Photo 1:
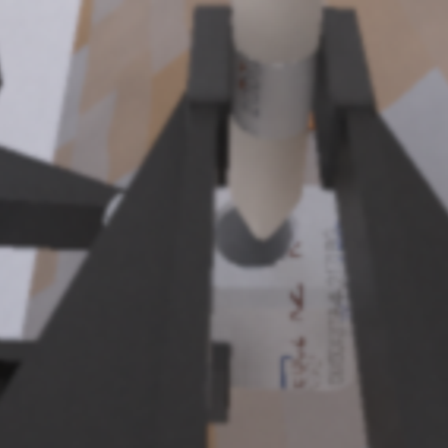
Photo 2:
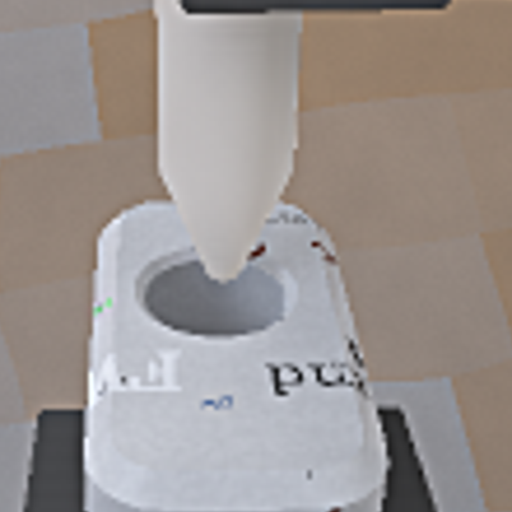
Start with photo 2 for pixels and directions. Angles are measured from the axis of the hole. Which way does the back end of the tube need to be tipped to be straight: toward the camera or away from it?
The back end needs to be tipped toward the camera.
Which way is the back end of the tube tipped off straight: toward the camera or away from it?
The back end is tipped away from the camera.
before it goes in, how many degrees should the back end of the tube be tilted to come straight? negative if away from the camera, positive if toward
+5°
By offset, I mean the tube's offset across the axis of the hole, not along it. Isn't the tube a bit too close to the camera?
No
